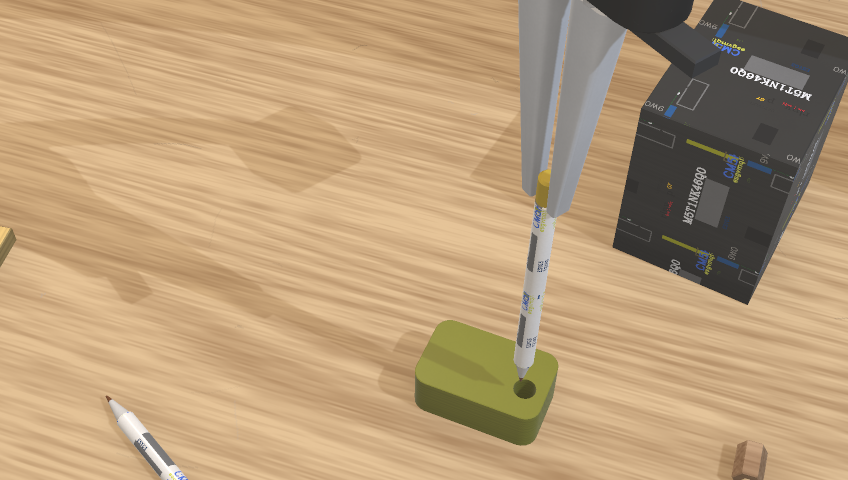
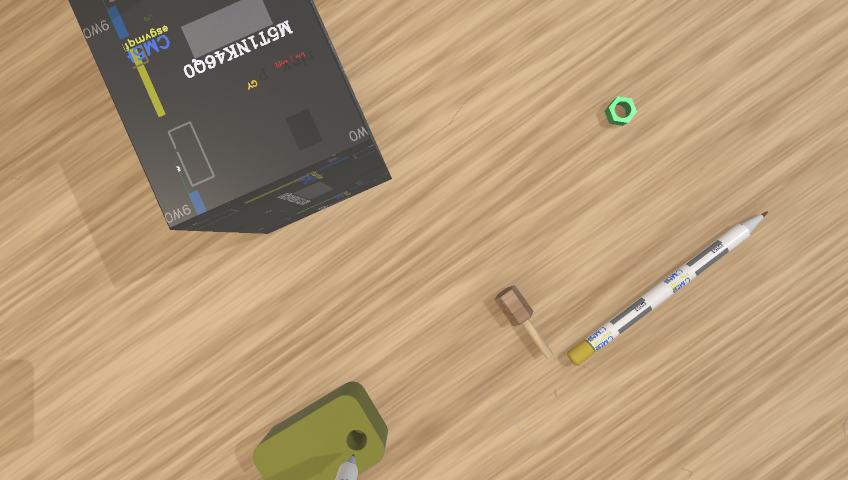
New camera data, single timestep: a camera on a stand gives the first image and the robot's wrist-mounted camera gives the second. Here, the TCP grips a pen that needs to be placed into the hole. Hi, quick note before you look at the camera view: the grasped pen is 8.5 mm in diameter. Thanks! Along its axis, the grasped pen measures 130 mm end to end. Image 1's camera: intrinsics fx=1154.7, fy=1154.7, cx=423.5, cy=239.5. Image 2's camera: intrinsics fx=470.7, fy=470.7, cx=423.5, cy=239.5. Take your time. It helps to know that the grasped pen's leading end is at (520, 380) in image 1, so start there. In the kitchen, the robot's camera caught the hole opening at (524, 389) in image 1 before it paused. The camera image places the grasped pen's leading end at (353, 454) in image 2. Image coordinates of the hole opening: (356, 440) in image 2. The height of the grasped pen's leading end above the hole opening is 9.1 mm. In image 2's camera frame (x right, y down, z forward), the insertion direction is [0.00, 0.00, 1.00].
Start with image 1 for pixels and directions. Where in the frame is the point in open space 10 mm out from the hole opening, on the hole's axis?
(526, 376)
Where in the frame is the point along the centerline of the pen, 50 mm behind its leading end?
(530, 312)
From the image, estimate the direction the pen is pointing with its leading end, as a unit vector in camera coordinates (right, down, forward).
[-0.02, 0.64, 0.77]
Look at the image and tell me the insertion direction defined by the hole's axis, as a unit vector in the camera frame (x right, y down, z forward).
[-0.01, 0.65, 0.76]
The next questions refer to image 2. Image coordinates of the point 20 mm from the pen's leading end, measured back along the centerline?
(346, 476)
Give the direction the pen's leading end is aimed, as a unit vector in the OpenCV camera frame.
[-0.01, 0.00, 1.00]
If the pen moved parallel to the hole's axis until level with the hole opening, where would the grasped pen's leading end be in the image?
(356, 446)
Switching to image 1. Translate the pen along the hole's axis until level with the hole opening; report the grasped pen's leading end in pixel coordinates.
(519, 392)
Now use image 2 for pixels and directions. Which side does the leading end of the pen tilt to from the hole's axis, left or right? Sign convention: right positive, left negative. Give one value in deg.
-0.4
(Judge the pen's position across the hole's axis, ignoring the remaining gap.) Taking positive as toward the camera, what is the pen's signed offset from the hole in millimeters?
-2.9 mm
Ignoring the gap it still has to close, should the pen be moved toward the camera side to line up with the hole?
Yes
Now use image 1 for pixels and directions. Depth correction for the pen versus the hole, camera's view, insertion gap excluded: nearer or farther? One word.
farther
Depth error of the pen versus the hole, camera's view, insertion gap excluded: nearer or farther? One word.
nearer
